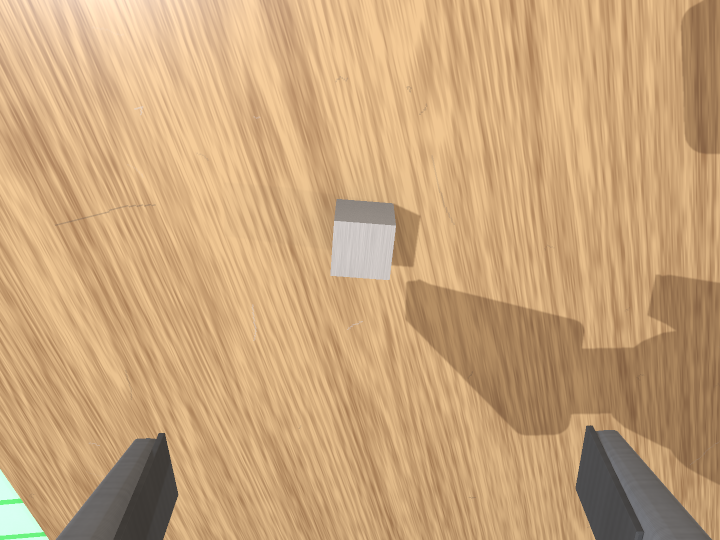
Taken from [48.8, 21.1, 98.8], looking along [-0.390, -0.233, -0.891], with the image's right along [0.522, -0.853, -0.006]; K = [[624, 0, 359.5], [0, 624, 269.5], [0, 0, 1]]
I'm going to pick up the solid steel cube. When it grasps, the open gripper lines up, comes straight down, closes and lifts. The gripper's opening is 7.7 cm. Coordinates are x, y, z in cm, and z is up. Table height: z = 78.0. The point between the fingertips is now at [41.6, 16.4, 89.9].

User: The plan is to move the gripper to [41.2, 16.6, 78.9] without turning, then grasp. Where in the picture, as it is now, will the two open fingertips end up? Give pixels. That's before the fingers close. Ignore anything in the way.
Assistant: [248, 239] and [469, 234]

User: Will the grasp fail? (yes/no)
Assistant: no
